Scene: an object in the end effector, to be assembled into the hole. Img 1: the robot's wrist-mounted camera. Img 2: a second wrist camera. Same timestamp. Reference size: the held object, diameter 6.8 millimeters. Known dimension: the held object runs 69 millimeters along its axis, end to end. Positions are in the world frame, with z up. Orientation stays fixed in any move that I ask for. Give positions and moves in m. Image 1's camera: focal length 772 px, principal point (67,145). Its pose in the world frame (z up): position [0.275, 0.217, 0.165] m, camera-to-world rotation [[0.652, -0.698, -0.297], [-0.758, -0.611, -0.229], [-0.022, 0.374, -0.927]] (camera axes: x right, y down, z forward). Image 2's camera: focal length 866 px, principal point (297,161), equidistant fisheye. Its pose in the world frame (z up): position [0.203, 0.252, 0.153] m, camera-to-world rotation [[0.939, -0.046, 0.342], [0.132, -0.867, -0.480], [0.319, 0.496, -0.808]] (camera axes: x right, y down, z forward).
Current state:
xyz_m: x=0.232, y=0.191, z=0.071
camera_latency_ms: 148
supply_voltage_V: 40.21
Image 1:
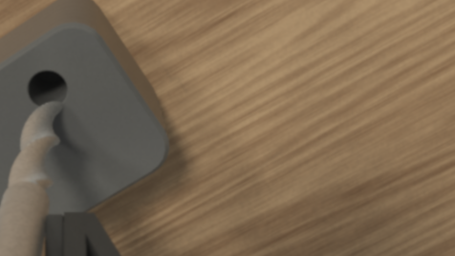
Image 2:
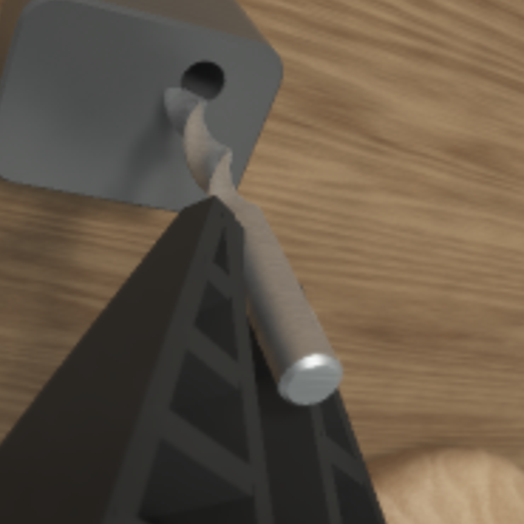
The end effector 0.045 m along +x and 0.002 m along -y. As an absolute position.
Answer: x=0.277, y=0.189, z=0.071
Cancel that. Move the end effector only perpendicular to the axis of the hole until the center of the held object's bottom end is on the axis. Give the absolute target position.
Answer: x=0.235, y=0.194, z=0.071
